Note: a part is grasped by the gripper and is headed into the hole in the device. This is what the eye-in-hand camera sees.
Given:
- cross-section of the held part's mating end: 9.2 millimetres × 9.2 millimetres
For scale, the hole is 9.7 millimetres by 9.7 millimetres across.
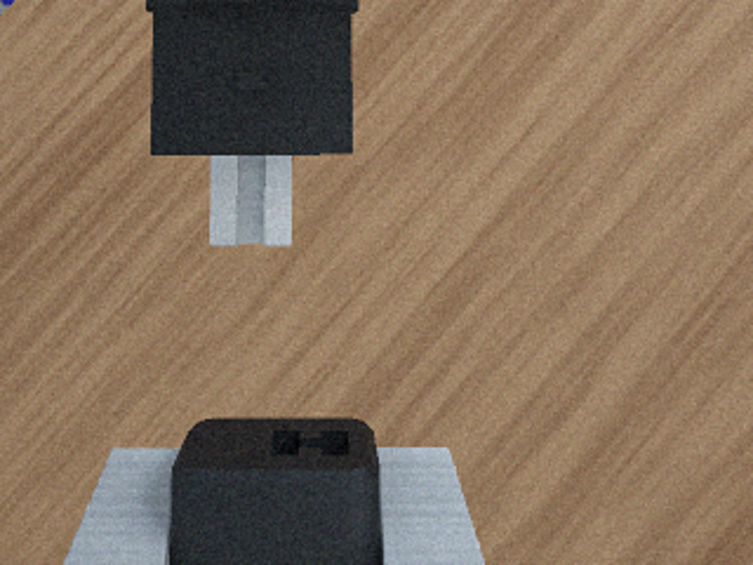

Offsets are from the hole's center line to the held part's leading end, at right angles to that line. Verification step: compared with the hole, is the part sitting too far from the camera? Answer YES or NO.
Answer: NO

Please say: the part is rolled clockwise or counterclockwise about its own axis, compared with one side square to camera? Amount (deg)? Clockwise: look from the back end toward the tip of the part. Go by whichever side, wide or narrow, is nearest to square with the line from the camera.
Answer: Clockwise, 1°

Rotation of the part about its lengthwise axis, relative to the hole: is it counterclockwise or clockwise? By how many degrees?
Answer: Counterclockwise, 3°
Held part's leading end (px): [251, 242]
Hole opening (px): [309, 442]
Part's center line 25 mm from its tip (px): [252, 28]
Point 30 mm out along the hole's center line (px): [309, 197]
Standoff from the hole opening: 26 mm
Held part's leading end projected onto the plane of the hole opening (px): [249, 474]
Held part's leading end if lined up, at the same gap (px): [309, 232]
